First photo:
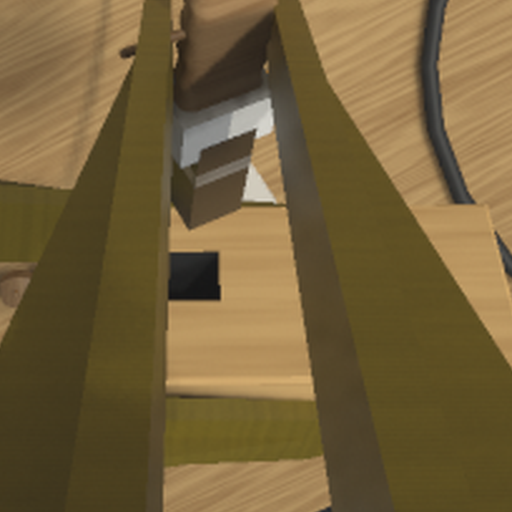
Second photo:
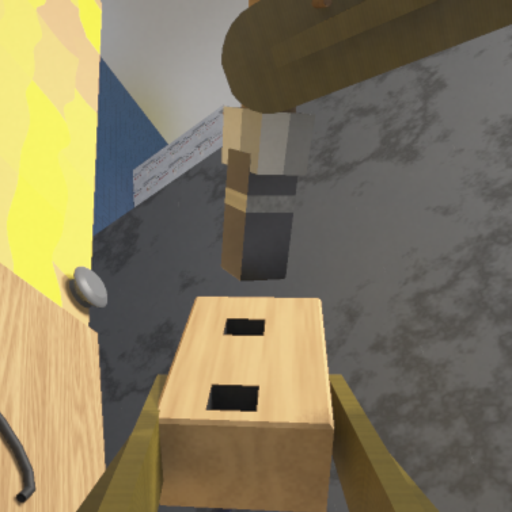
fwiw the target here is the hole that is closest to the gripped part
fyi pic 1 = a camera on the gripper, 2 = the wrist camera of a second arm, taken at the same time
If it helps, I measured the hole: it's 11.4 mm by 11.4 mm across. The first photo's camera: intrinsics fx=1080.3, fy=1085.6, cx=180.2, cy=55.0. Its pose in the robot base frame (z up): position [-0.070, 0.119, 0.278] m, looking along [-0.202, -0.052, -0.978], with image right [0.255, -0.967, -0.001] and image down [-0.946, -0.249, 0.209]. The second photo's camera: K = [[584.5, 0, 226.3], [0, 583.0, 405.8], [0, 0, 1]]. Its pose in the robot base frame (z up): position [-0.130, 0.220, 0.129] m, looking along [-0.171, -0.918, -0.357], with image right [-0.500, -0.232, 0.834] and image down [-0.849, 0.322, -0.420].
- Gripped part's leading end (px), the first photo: (200, 198)
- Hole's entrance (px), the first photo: (190, 276)
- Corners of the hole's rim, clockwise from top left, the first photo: (161, 252), (219, 251), (220, 301), (160, 302)
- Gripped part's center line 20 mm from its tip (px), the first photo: (211, 127)
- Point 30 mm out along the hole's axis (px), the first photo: (188, 175)
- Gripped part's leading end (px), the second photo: (252, 273)
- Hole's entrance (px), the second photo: (233, 397)
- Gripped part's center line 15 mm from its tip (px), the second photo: (259, 197)
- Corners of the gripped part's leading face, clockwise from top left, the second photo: (222, 268), (263, 266), (283, 279), (240, 281)
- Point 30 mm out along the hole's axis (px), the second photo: (230, 271)
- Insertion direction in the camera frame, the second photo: [0.02, 0.84, 0.54]
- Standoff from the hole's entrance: 29 mm
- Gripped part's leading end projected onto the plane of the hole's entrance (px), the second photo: (252, 393)
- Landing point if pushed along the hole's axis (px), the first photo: (201, 295)

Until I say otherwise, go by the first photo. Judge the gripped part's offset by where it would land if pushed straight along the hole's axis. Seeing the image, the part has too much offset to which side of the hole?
The right

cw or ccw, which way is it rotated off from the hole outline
ccw

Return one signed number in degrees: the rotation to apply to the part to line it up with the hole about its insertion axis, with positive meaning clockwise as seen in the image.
28

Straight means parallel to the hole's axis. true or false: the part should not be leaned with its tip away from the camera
true

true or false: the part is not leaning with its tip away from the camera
false

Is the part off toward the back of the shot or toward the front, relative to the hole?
Toward the front

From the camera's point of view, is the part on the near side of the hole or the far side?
The near side.

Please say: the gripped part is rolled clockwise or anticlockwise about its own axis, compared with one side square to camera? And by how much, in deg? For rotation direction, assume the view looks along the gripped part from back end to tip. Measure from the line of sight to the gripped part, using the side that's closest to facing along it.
36° anticlockwise

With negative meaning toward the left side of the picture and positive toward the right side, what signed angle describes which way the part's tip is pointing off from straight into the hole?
-5°

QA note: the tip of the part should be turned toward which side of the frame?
Right

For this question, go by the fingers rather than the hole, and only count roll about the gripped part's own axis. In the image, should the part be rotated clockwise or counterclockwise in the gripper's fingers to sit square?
clockwise

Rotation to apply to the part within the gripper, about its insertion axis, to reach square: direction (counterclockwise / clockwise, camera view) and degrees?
clockwise, 28°

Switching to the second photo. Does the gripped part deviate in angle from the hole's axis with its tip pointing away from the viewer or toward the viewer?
Toward

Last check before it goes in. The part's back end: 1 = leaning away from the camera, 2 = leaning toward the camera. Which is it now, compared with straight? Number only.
1

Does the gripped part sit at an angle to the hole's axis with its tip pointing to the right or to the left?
Left

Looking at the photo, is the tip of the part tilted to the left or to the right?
To the left.

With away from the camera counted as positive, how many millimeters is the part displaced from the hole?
2 mm

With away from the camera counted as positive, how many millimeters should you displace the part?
-2 mm
